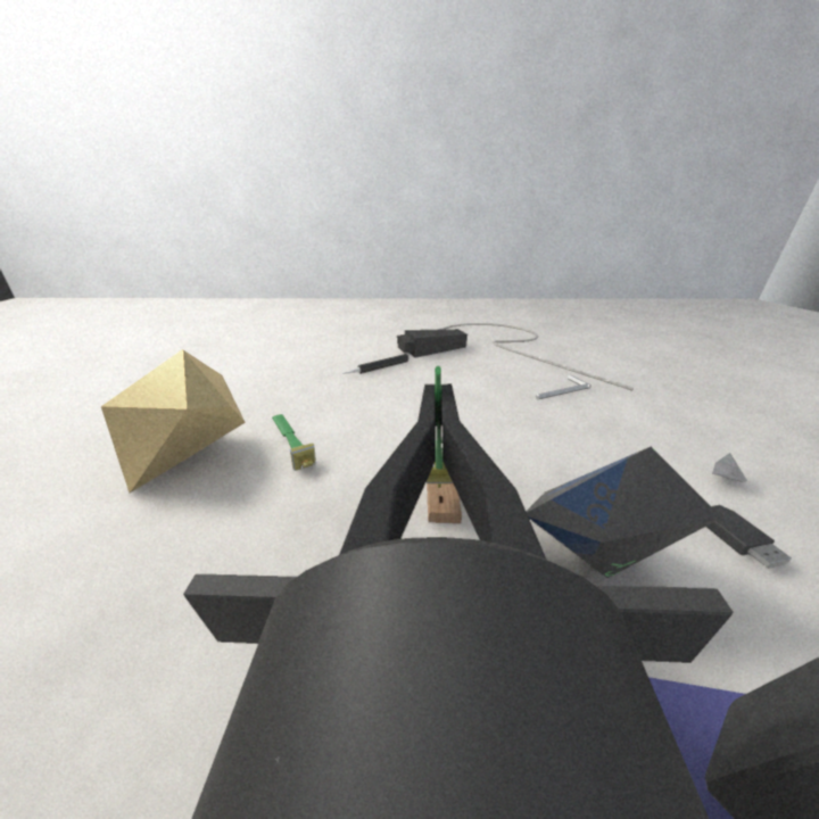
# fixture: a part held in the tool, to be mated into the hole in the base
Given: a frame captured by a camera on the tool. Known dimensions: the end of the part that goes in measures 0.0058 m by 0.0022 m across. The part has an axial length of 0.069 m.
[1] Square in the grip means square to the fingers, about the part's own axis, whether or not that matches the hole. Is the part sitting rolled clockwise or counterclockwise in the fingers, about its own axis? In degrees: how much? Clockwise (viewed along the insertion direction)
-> Unclear from this view: probably between 21° clockwise and 16° counterclockwise. I'd look again from closer, or from another side.

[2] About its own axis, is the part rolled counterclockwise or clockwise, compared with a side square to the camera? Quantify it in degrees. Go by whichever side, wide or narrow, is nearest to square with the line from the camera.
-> Hard to tell from this view: somewhere between 32° clockwise and 4° counterclockwise. I'd look again from closer, or from another side.

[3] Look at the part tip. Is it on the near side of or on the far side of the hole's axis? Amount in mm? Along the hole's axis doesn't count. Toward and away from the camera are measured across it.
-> 1.6 mm to the far side

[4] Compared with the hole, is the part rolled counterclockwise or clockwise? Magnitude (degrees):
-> Can't tell exactly from this view: somewhere between 14° clockwise and 23° counterclockwise. A closer look or another angle would help.

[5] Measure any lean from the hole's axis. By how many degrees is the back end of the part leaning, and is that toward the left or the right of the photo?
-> 4°, toward the left.

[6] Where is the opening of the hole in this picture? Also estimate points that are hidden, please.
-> (441, 499)

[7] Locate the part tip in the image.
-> (439, 484)

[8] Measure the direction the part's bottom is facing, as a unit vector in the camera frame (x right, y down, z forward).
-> [0.05, 0.84, 0.55]

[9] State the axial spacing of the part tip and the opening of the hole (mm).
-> 9.1

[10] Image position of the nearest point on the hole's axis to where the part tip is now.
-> (442, 486)

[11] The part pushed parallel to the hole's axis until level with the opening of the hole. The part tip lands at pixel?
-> (438, 497)

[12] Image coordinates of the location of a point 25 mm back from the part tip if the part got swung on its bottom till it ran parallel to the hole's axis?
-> (442, 446)
